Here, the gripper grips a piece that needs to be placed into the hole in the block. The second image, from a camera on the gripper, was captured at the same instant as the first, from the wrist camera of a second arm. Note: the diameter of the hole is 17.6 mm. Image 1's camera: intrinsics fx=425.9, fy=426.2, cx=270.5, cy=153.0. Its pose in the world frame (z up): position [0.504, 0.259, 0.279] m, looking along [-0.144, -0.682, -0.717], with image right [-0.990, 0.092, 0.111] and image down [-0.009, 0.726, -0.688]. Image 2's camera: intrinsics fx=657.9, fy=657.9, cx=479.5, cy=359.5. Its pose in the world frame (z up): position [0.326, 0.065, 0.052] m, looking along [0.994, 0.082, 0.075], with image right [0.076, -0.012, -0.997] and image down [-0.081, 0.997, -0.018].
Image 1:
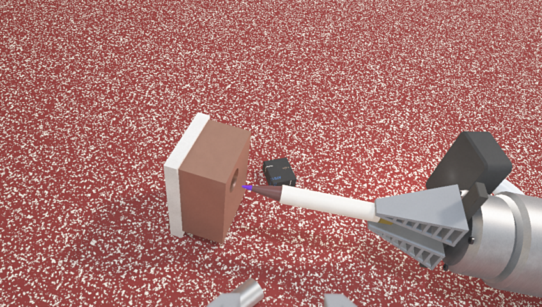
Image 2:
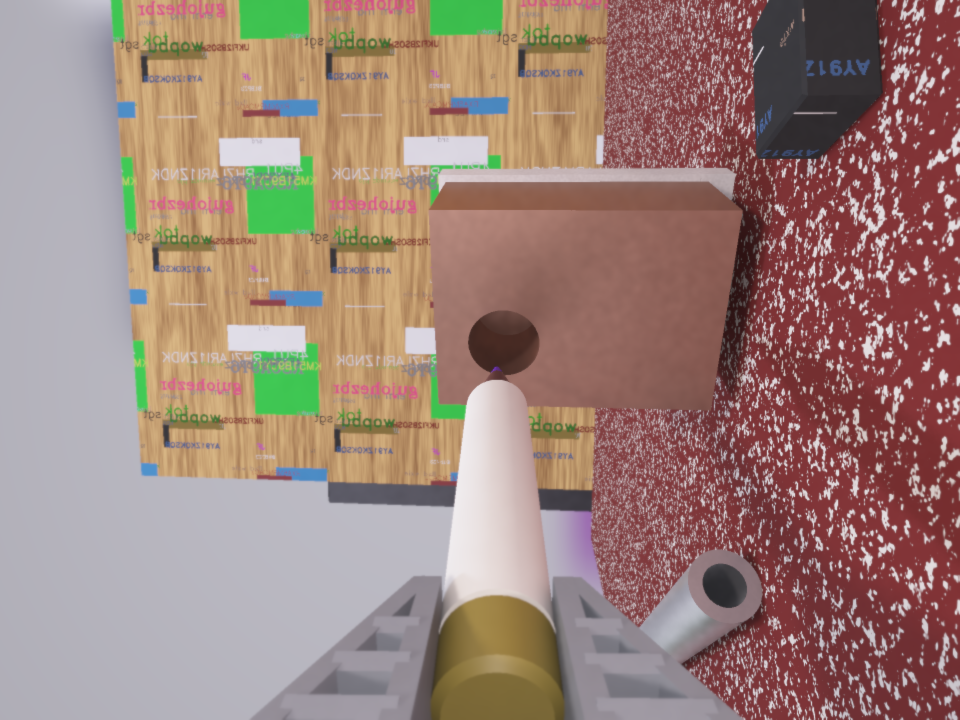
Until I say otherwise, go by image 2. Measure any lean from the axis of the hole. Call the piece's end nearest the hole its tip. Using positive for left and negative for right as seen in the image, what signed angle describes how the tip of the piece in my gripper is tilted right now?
2°
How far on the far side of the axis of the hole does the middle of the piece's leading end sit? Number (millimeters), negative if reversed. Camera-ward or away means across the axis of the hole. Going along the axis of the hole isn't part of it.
3.8
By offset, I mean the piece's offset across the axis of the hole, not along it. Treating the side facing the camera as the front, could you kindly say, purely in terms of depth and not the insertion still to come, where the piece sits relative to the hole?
Behind it
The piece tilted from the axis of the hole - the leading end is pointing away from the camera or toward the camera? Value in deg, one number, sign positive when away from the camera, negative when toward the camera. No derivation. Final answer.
10
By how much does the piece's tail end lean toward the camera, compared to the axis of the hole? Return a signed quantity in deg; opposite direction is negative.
10
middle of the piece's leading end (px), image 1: (241, 186)
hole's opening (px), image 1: (234, 180)
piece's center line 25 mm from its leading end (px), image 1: (278, 193)
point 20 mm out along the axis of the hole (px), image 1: (262, 189)
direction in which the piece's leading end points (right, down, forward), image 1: [-0.98, -0.20, -0.04]
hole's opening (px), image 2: (503, 343)
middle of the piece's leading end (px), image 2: (496, 369)
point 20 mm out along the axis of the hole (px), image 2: (499, 381)
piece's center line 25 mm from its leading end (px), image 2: (496, 406)
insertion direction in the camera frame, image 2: [0.07, -0.44, 0.89]
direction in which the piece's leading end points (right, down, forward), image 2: [0.02, -0.29, 0.96]
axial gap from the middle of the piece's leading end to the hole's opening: 6.7 mm
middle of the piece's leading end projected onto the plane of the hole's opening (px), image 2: (498, 356)
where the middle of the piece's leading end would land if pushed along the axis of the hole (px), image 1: (232, 183)
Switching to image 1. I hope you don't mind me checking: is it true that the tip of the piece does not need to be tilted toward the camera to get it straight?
Yes
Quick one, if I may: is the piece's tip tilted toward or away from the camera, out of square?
Toward
